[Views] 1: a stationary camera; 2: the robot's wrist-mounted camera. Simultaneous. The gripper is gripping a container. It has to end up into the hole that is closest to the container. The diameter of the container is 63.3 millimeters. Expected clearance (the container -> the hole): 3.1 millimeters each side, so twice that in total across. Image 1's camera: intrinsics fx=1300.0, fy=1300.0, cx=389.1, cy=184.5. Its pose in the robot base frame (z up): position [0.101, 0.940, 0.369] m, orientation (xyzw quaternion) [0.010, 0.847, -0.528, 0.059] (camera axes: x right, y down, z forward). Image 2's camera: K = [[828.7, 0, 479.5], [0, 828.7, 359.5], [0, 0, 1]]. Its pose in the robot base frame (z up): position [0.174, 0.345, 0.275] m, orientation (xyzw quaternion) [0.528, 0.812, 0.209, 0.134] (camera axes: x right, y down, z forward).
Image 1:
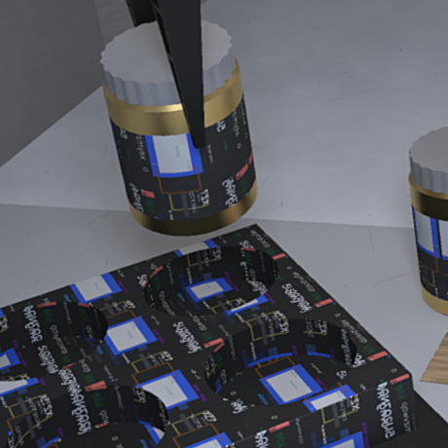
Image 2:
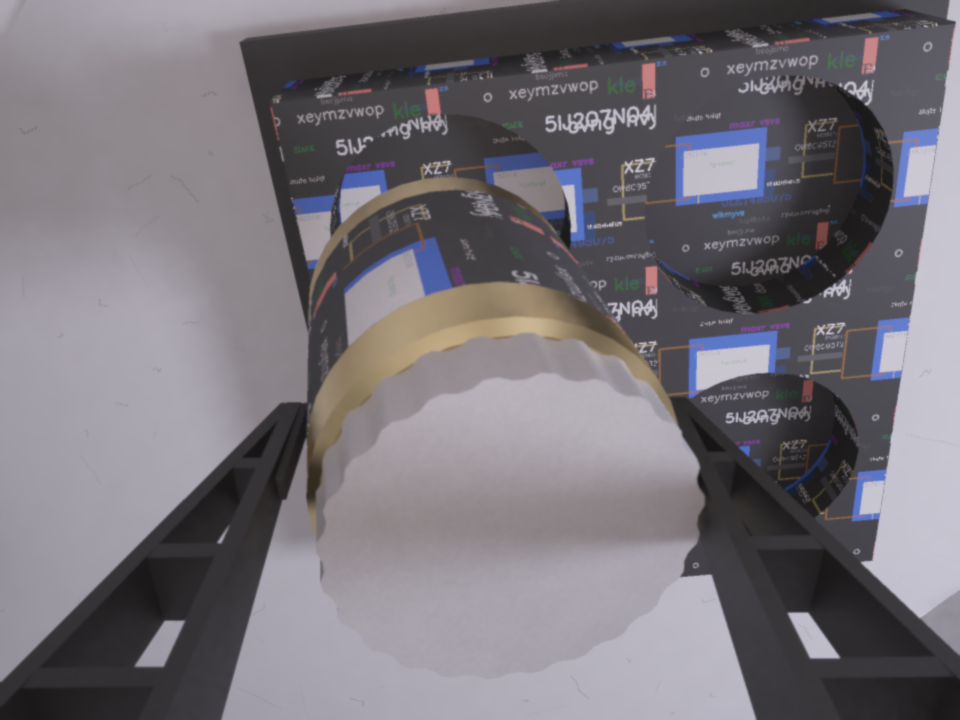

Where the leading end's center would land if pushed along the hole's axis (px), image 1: (210, 279)
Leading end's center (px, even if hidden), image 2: (443, 303)
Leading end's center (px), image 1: (194, 199)
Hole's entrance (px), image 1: (210, 279)
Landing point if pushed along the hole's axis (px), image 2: (448, 236)
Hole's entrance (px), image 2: (450, 236)
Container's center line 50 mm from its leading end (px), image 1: (178, 114)
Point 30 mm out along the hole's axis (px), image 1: (200, 227)

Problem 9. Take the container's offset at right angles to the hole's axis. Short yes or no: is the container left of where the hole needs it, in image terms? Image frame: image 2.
Yes
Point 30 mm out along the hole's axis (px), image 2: (447, 277)
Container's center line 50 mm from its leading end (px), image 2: (478, 417)

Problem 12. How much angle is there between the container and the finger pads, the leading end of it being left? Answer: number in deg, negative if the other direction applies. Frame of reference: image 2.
10

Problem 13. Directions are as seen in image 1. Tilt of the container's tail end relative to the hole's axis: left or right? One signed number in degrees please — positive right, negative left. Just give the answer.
0
